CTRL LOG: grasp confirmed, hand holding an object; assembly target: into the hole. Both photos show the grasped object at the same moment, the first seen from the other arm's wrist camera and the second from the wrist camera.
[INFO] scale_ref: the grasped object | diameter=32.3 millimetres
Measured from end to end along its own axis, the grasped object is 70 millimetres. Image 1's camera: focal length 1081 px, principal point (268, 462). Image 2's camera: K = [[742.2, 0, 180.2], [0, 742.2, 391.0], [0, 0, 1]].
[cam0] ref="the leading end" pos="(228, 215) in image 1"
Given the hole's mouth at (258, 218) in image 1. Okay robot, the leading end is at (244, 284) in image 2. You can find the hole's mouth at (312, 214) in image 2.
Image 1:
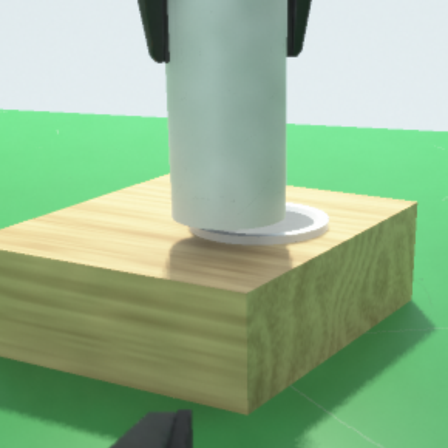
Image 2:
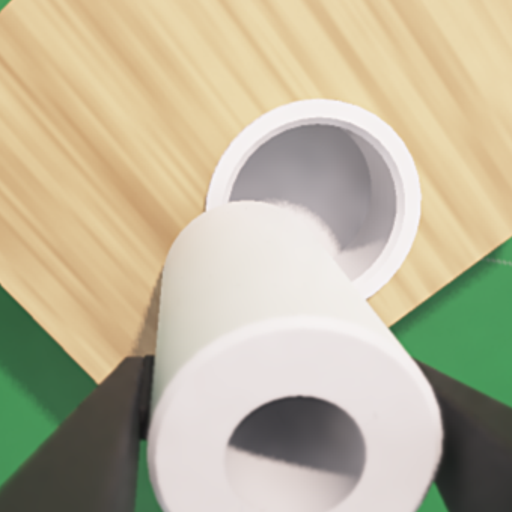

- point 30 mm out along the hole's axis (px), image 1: (257, 113)
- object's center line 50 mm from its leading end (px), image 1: (225, 24)
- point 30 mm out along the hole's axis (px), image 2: (343, 249)
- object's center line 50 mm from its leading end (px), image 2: (273, 386)
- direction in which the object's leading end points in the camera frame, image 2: [0.00, -0.40, 0.92]
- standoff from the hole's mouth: 5 mm
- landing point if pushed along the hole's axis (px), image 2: (242, 278)
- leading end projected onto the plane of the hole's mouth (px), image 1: (229, 232)
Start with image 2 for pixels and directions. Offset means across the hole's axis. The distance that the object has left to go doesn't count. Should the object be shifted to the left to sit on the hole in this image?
No
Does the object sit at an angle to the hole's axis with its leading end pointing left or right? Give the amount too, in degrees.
0°
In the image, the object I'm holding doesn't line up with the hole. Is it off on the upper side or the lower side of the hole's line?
lower
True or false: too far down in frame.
True
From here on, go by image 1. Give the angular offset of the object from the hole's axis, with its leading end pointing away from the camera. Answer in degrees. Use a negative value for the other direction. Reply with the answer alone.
0
